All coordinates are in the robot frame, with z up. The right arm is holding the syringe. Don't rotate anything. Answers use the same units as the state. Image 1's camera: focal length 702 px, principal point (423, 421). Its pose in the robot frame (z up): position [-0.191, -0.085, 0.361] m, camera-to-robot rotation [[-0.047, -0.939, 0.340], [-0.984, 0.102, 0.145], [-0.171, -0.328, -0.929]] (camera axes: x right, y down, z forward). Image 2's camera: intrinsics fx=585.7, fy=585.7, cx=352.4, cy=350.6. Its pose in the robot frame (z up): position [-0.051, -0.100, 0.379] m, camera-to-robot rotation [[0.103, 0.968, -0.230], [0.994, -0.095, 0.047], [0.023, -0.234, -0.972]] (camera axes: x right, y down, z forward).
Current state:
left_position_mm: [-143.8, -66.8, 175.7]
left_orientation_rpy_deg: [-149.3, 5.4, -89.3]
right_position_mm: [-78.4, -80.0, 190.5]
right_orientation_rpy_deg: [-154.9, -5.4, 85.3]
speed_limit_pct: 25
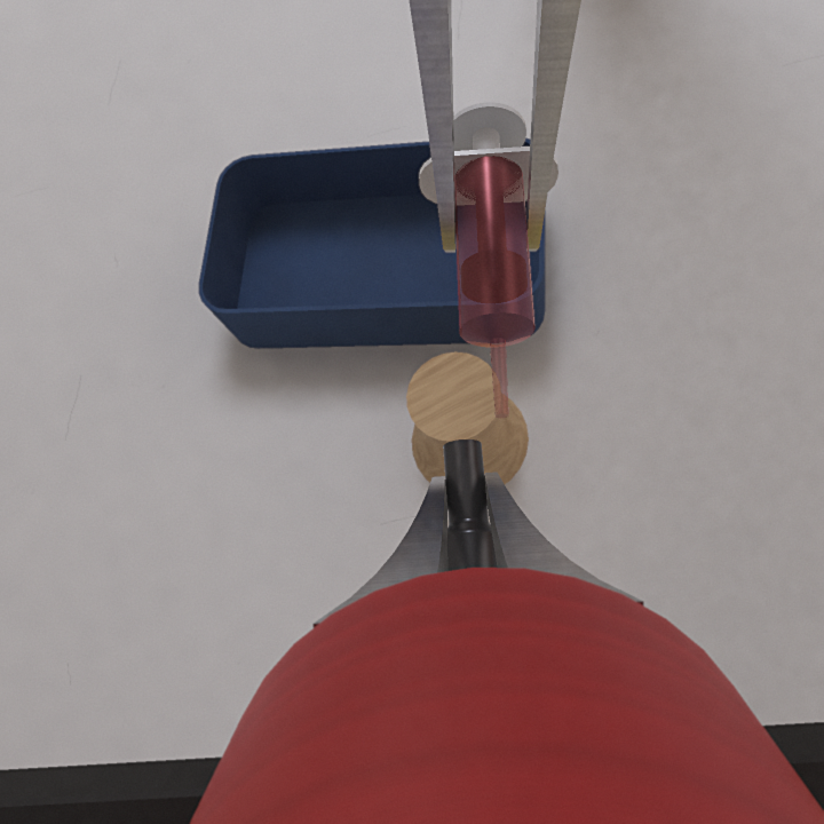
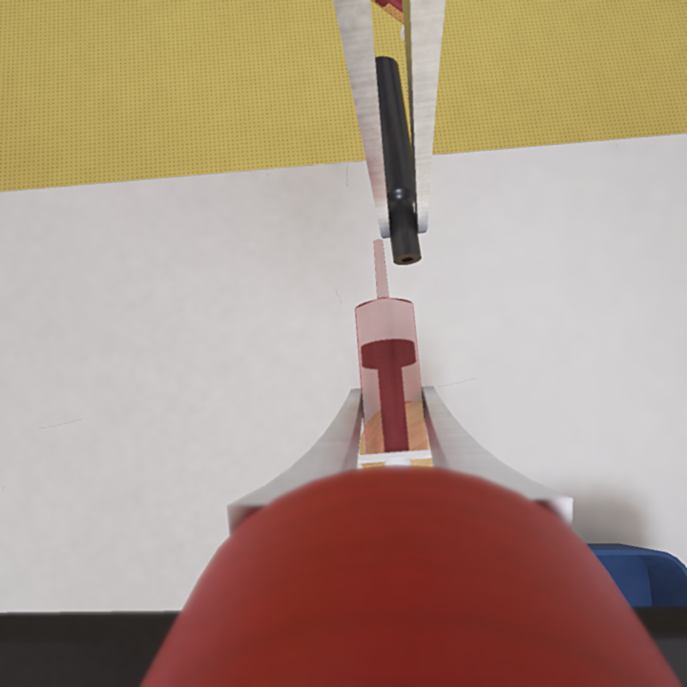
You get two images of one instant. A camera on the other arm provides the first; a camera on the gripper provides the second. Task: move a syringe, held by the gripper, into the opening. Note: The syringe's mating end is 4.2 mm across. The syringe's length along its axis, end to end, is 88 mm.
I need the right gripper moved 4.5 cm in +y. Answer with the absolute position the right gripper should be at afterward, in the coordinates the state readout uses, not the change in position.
[-78.4, -35.0, 190.5]
